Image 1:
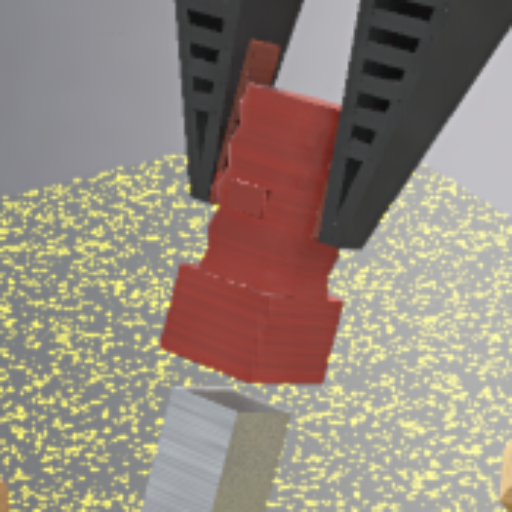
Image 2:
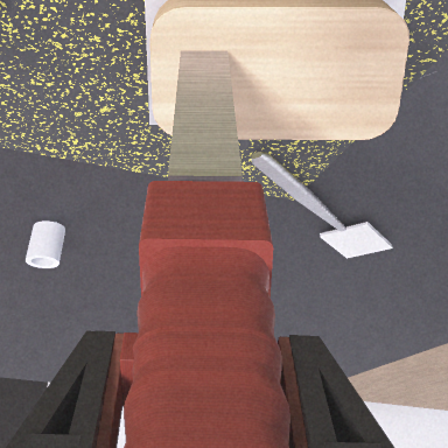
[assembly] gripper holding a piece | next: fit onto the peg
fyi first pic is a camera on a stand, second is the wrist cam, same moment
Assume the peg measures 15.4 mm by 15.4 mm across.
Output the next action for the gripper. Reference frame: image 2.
It's lined up and straight, so guide it straight on.
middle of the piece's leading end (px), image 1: (241,366)
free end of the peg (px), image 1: (232,398)
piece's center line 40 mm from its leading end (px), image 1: (297,149)
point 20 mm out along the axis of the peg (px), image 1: (260,290)
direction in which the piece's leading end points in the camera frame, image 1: [-0.25, 0.97, 0.03]
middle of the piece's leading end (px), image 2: (205,226)
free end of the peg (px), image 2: (204,206)
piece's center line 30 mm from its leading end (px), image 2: (206,372)
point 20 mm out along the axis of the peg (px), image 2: (205,283)
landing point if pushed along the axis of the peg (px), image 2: (204,206)
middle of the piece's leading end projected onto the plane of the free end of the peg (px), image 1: (232,398)
